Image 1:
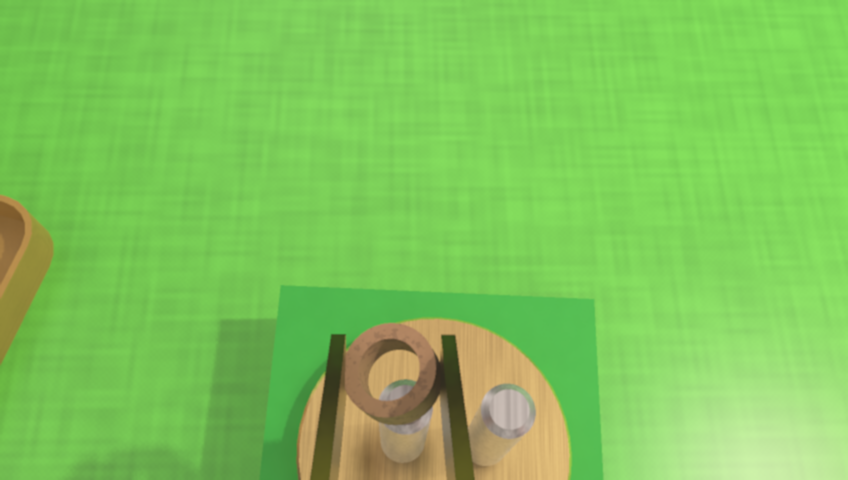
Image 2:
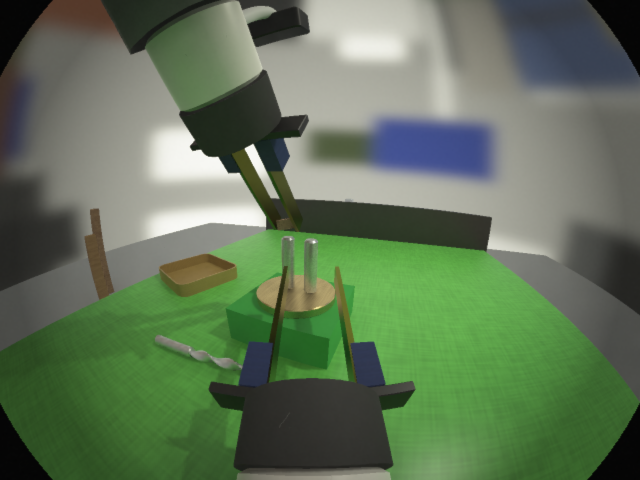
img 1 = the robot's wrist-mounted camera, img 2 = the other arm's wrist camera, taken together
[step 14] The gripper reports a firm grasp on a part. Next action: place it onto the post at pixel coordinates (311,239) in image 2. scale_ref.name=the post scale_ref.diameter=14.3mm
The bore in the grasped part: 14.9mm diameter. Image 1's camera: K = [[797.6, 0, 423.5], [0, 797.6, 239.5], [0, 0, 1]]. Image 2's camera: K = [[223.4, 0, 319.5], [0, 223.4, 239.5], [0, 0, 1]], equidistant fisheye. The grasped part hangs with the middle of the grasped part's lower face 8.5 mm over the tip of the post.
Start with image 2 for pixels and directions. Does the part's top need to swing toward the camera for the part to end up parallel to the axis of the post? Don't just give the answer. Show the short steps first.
If it were straight, the part would be seen about 79° from end-on
It's seen about 85° from end-on
Its top leans 85 - 79 = 6° away from the camera, so its bottom points toward the camera
Answer: Yes
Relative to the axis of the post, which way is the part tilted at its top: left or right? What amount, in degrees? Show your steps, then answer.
Bottom at [288, 228]
10 mm back along its center line: [286, 219]
If it were straight, that would be at [288, 219]
The difference has a component of 1.8 px left
At about 0.93 px/mm, that's 1.8 / 0.93 = 1.9 mm
Its top leans asin(1.9 / 10) = 11° that way, so its bottom points right
Answer: Left, 11°
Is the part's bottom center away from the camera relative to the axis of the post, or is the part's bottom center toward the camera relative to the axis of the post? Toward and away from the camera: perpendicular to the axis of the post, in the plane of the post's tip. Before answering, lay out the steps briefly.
Image 2: bottom at [288, 228], post at [311, 239]
Image 1: bottom at [397, 379], post at [509, 409]
Let g be the gap along the axis, d the offset away from image 2's camera, and s the offset to the right in image 2
s ≈ -24.4 mm
In image 2 it looks 11.8 mm out along the axis: 0.97 g + 0.24 d + 0.01 s = 11.8
In image 1 it looks -26.2 mm across the axis (right is positive): -0.86 d + 0.51 s = -26.2
Solving: g = 8.5 mm, d = 16.0 mm
Answer: Away
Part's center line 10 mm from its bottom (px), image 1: [388, 369]
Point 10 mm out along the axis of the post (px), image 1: [515, 401]
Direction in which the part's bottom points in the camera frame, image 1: [0.18, 0.39, 0.90]
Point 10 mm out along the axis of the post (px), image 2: [311, 230]
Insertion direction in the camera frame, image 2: [-0.03, 0.97, 0.24]
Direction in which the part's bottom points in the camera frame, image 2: [0.17, 0.97, 0.16]
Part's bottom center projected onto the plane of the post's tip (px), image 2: [288, 235]
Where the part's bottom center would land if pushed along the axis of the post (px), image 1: [397, 386]
